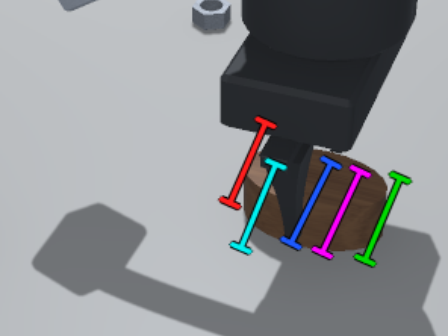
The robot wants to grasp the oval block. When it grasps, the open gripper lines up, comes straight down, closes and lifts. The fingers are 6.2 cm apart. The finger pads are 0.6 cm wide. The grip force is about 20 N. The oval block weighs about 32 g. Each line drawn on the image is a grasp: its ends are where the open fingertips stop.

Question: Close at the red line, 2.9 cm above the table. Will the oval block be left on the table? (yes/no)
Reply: yes
